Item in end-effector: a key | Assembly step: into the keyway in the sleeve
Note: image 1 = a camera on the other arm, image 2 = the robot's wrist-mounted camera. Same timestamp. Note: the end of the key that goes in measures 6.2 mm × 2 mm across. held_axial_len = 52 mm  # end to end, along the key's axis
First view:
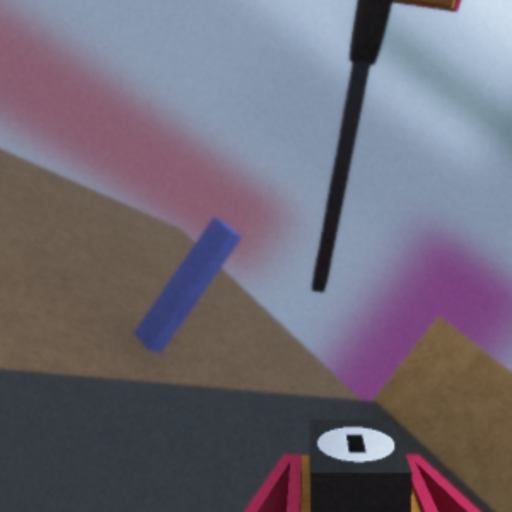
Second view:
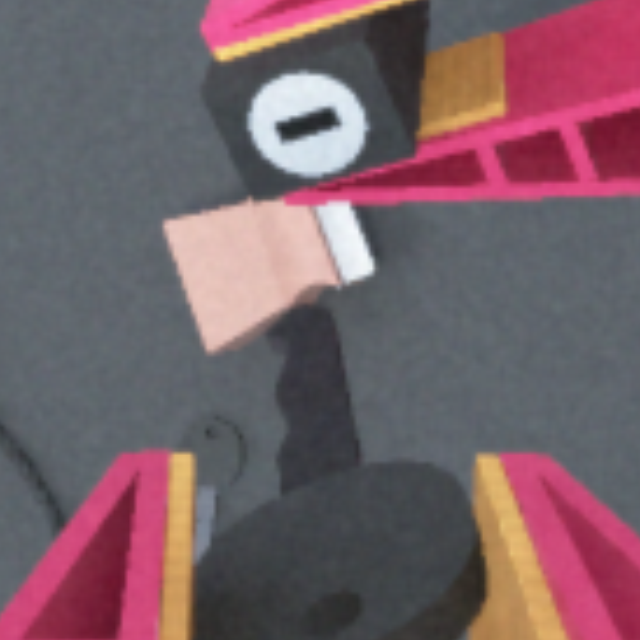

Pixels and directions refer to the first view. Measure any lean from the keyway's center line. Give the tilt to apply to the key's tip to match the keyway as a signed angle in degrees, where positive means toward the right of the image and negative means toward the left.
+10°
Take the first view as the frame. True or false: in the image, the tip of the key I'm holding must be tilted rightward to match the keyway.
True
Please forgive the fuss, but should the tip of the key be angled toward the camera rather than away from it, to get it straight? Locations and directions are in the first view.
Yes
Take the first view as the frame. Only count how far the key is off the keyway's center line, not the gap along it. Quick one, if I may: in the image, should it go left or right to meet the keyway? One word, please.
right
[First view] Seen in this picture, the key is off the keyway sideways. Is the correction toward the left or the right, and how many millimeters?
Toward the right, 6 mm
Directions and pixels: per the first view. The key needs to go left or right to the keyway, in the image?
Right
